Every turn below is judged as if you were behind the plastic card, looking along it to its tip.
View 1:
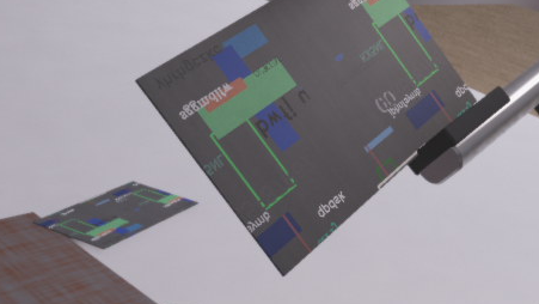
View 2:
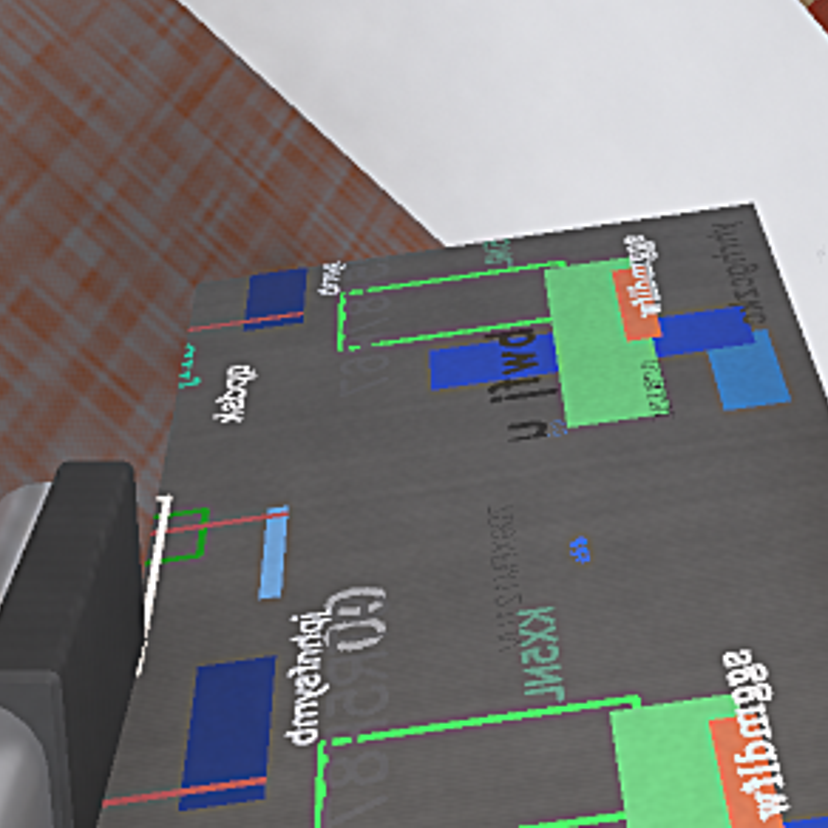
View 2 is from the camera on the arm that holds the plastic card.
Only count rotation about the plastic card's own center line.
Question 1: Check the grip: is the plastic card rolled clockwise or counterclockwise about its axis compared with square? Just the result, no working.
Counterclockwise
